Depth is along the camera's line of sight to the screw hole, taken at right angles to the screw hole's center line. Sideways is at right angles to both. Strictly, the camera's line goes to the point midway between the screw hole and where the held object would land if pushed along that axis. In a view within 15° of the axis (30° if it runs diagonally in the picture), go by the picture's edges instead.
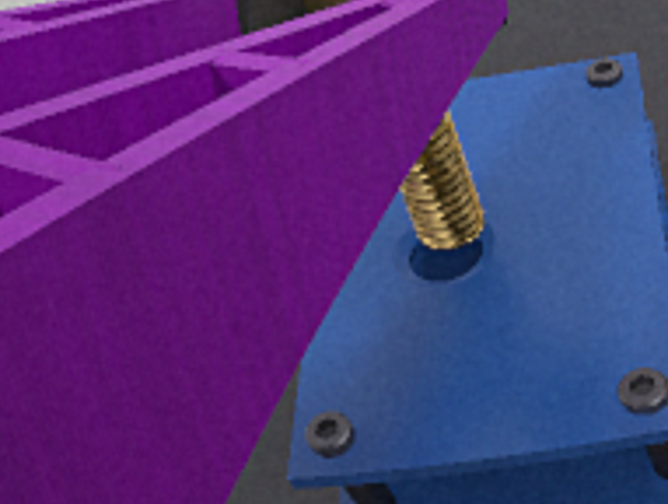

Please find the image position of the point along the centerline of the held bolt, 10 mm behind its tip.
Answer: (431, 170)

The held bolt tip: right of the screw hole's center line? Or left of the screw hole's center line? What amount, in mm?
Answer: right, 2 mm

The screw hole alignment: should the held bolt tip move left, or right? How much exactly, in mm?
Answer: left, 2 mm

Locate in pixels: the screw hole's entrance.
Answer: (443, 248)

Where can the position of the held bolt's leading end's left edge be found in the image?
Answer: (420, 239)

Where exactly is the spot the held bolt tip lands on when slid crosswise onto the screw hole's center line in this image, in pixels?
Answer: (442, 246)

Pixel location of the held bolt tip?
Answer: (452, 228)

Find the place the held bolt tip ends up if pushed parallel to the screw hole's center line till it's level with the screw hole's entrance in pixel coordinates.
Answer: (453, 229)

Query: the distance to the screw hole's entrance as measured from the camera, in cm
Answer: 15.8 cm

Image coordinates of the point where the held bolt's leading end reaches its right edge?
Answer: (484, 216)

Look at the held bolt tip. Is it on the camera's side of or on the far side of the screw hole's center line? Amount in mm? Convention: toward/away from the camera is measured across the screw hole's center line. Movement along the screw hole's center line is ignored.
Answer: far side, 3 mm

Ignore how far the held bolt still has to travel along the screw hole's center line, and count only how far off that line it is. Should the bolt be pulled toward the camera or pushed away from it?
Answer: pulled

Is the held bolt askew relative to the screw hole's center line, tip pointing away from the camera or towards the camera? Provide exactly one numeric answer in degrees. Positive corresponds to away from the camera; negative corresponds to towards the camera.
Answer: -2

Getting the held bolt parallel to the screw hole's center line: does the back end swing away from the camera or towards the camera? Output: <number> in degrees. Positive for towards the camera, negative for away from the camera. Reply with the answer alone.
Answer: 2

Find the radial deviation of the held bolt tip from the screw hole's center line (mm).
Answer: 4 mm
